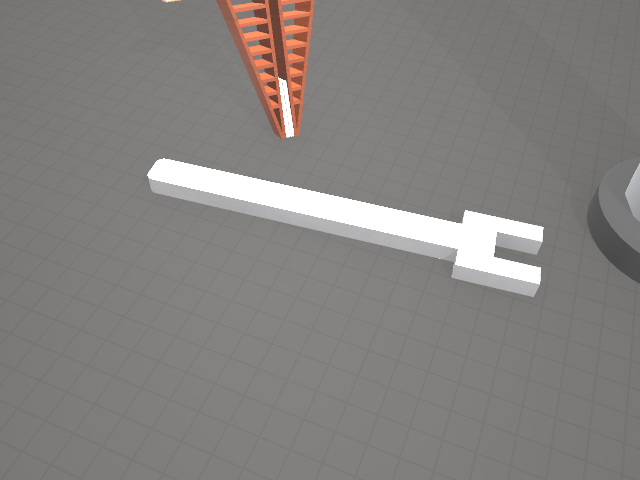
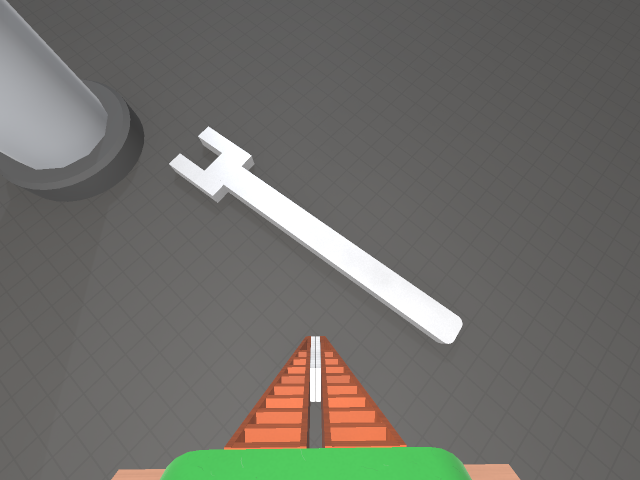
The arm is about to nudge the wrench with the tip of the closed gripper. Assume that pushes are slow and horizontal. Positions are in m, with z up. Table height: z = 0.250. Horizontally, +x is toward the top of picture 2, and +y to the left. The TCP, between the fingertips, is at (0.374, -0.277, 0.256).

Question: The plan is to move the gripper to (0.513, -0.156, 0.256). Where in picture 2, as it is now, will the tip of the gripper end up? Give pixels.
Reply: (146, 142)

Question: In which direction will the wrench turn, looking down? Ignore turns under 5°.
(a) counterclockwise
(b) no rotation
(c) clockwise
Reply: b
